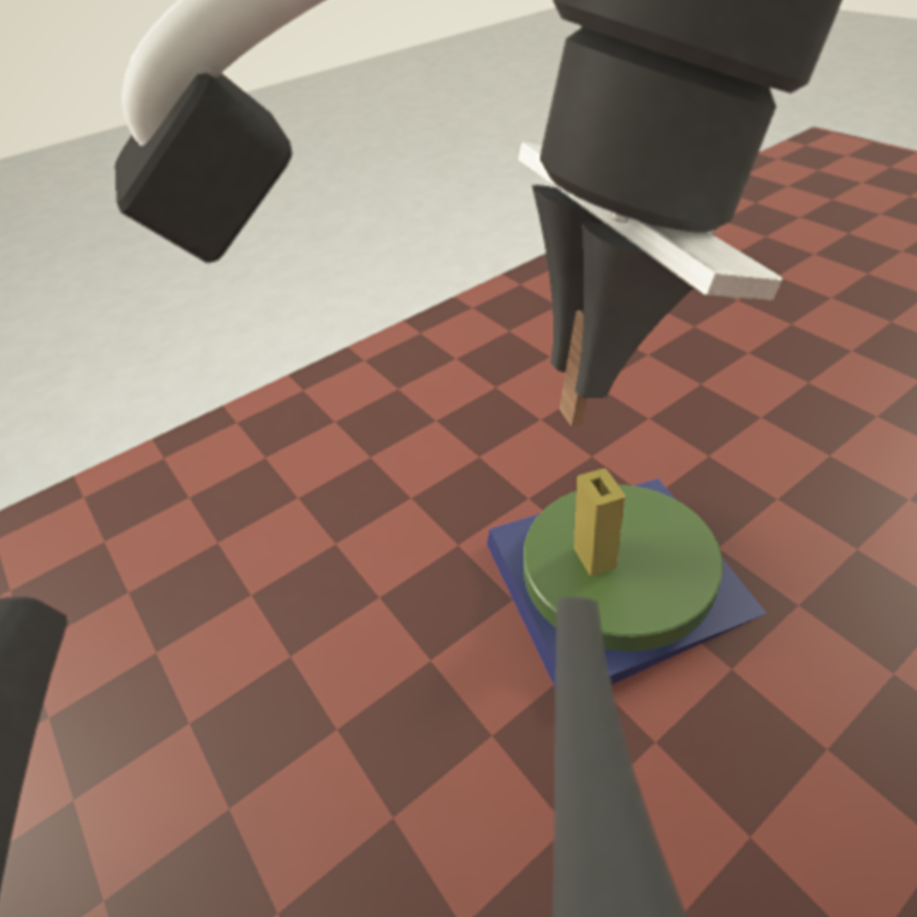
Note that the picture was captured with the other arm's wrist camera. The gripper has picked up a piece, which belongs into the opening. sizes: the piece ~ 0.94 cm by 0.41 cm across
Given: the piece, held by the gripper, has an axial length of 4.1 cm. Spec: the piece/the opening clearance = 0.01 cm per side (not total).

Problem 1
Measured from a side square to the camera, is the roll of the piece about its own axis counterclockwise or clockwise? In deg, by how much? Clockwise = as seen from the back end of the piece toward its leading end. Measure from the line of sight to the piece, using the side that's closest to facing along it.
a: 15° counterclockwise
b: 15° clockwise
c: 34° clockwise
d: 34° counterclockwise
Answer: d

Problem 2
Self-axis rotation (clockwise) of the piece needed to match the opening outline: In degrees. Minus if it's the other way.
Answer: 3

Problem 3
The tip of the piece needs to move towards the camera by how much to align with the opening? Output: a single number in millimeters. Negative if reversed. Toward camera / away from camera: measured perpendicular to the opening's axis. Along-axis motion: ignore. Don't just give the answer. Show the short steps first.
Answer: Leading end at [570, 417], opening at [601, 486]
Gap along the axis ≈ 36.5 mm
Pushed straight in, it lands at [567, 492]
Its miss has a component of 8.7 px towards the camera
Scale that way ≈ 1.77 px/mm
Offset = 8.7 / 1.77 = 4.9 mm
So: -4.9

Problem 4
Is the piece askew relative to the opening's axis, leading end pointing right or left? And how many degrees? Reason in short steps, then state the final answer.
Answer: Leading end at [570, 417]
10 mm back along its center line: [574, 395]
If it were straight, that would be at [571, 394]
The difference has a component of 3.5 px right
At about 2.95 px/mm, that's 3.5 / 2.95 = 1.2 mm
Its back end leans asin(1.2 / 10) = 7° that way, so its leading end points left
So: Left, 7°

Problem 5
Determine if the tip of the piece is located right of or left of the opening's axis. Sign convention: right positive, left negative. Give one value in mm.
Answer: -12.9

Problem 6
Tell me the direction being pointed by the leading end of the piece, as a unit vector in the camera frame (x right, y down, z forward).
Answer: [-0.14, 0.67, 0.73]
